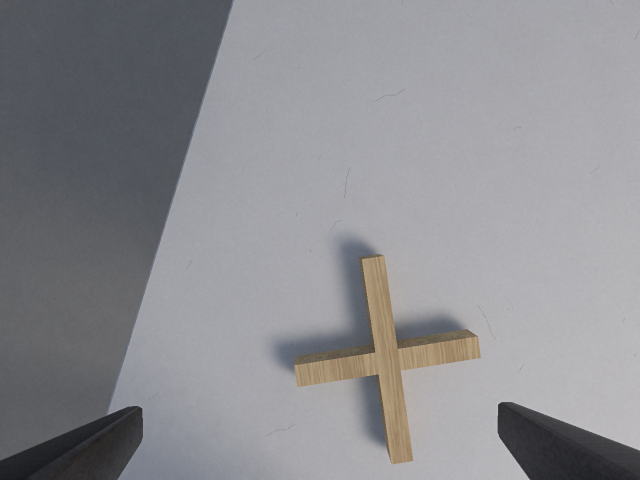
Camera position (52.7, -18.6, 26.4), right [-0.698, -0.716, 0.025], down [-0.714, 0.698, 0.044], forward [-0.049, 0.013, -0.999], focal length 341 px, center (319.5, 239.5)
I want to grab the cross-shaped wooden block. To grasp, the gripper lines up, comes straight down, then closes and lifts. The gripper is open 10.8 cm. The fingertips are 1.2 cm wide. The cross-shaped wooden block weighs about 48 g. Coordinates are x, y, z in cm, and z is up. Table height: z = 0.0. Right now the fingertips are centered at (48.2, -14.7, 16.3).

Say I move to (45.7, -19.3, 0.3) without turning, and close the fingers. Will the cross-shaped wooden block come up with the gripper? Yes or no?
Yes

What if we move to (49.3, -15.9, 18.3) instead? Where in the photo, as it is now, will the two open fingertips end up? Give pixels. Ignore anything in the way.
(104, 402) and (547, 397)

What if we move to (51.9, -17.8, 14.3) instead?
(157, 257) and (459, 257)

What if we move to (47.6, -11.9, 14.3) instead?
(126, 458) and (425, 453)

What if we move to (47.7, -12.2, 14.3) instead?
(132, 447) and (428, 443)

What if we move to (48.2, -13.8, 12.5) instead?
(172, 384) and (433, 381)

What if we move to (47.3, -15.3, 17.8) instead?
(158, 464) and (570, 458)
